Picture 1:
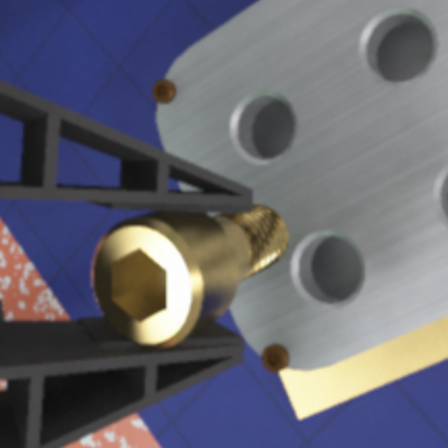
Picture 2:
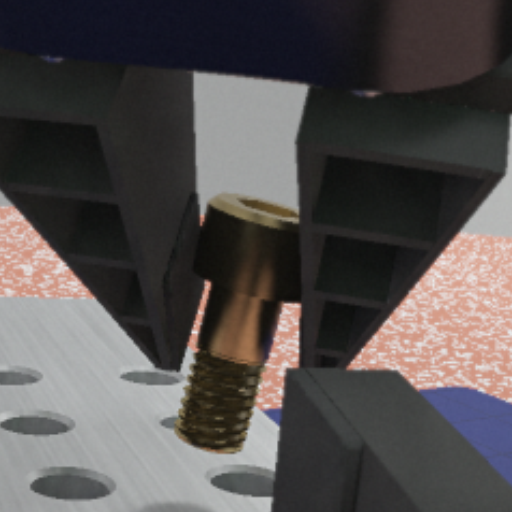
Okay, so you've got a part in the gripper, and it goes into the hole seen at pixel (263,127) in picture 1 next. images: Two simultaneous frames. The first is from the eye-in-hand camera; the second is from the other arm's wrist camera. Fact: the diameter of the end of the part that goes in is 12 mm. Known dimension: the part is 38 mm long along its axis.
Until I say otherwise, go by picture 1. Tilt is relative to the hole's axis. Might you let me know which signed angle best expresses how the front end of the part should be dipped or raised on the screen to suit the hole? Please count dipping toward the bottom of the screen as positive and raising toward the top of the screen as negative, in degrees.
+8.9°
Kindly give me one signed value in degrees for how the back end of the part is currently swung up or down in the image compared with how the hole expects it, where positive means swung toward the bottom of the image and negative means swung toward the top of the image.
+8.9°
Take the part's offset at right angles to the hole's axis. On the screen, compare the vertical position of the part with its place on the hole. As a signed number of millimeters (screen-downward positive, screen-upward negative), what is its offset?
+20.5 mm
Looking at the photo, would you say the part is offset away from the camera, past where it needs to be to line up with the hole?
No
